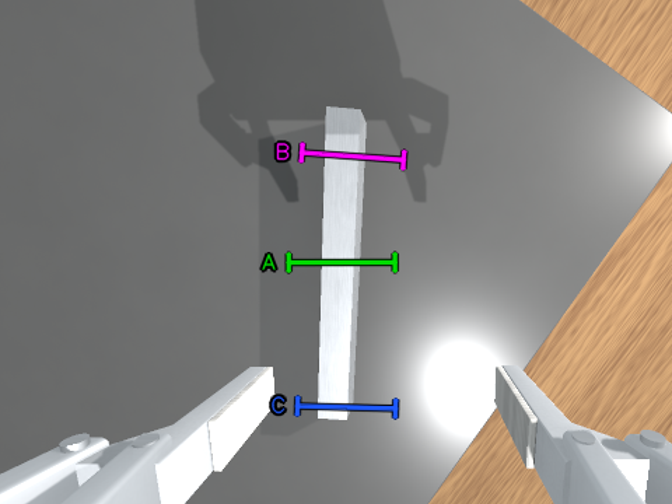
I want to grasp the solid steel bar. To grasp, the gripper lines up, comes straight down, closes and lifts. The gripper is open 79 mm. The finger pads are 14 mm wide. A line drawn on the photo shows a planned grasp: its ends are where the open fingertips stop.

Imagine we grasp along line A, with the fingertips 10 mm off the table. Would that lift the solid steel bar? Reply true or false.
true
